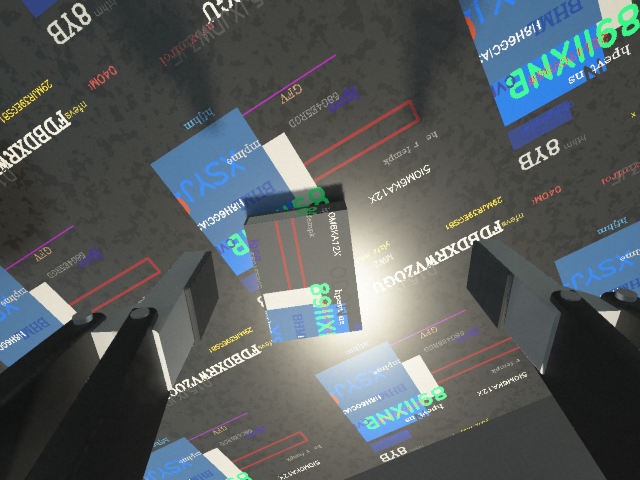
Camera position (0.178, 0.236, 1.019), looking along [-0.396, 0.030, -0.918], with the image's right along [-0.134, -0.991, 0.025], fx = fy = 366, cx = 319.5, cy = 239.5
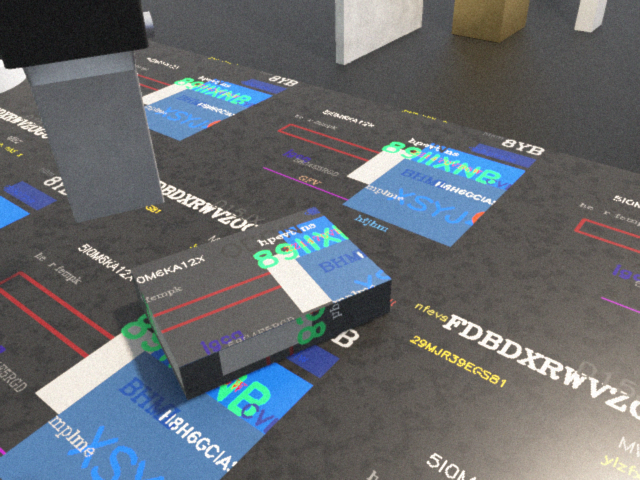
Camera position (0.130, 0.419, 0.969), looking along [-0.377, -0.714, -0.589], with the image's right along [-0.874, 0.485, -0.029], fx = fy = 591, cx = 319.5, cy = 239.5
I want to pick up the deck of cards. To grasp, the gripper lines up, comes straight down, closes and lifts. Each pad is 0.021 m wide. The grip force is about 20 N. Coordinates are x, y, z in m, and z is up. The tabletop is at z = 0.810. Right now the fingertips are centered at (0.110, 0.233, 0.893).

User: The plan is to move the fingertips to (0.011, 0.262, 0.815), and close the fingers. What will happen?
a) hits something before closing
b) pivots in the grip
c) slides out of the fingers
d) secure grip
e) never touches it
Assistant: e

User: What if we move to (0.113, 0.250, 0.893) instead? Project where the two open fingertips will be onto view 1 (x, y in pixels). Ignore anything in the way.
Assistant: (169, 273) and (424, 263)

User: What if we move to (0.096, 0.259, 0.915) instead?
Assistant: (137, 350) and (419, 338)

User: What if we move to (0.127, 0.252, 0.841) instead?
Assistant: (193, 200) and (390, 192)

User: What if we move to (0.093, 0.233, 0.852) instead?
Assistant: (243, 265) and (436, 257)

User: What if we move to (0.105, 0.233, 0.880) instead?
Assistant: (225, 270) and (456, 261)

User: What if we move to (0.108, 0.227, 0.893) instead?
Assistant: (232, 277) and (484, 267)
